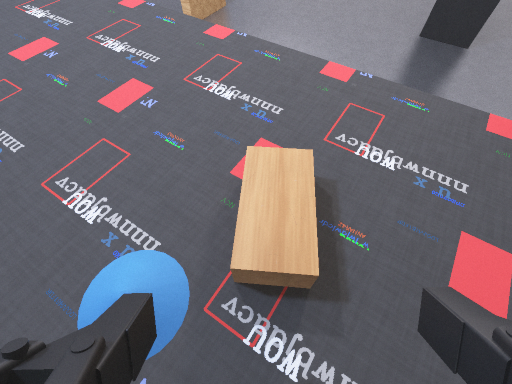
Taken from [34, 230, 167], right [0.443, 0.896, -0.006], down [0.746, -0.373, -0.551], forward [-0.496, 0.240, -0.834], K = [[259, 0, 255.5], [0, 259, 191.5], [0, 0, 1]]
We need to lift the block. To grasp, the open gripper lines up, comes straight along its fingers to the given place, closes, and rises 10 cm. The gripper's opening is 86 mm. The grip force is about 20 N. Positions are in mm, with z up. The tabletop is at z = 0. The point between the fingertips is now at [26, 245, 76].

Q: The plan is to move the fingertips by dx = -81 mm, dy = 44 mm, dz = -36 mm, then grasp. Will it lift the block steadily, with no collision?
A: No

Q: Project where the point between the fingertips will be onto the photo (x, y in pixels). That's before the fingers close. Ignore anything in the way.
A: [278, 163]

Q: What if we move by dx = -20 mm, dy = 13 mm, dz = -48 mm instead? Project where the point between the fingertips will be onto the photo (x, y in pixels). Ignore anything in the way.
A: [281, 278]

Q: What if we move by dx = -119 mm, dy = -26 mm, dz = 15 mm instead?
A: [118, 91]
